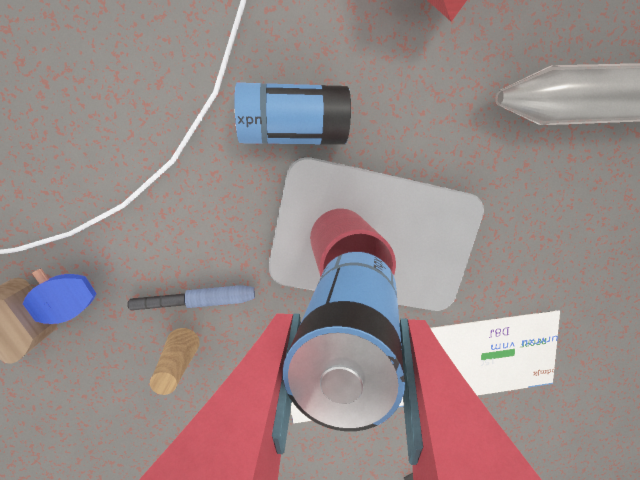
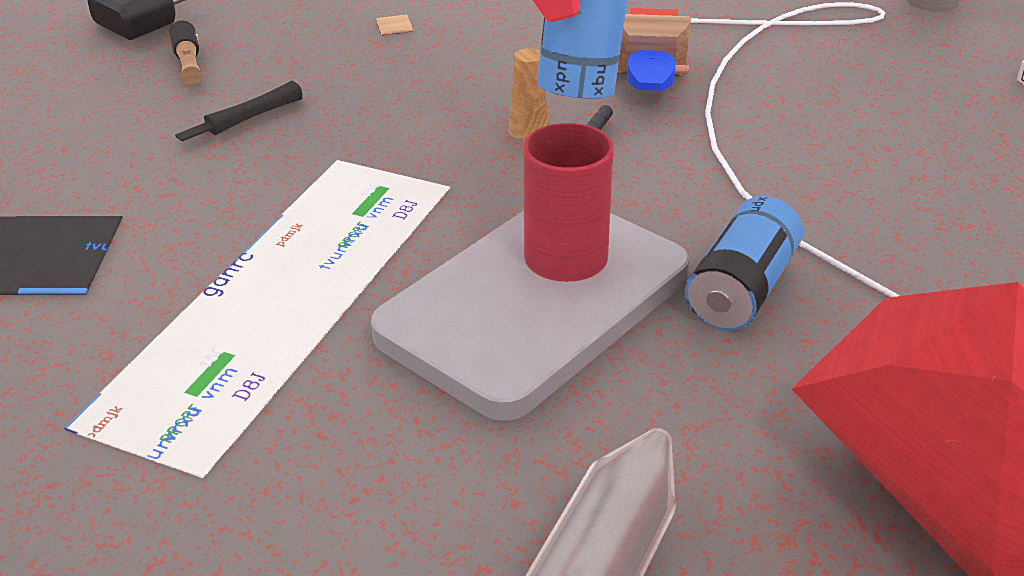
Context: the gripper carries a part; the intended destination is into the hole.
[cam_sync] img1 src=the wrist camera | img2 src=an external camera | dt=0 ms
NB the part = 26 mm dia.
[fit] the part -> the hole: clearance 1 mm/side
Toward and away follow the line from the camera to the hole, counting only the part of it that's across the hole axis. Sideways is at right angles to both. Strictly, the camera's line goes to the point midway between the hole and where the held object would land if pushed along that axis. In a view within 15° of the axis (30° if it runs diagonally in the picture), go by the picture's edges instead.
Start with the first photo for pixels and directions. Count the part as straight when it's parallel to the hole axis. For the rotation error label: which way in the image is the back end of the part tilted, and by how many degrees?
Left, 14°
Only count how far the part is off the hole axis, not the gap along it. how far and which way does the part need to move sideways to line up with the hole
3.9 mm right
